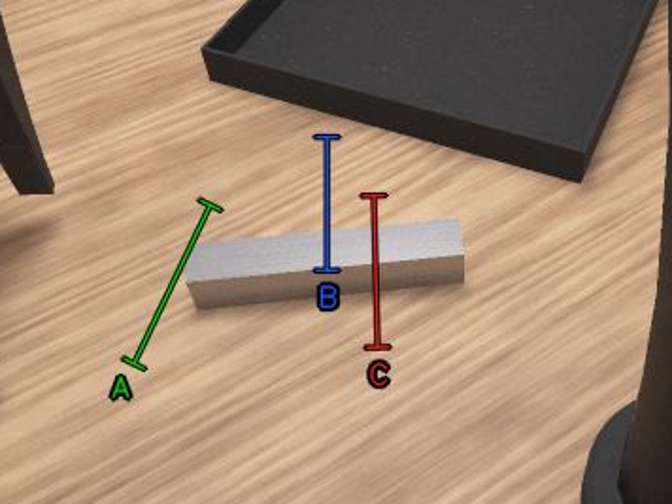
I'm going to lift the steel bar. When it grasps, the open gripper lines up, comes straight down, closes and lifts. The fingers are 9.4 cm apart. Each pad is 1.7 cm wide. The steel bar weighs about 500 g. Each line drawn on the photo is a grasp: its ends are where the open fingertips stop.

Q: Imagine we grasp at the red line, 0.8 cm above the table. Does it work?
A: Yes.
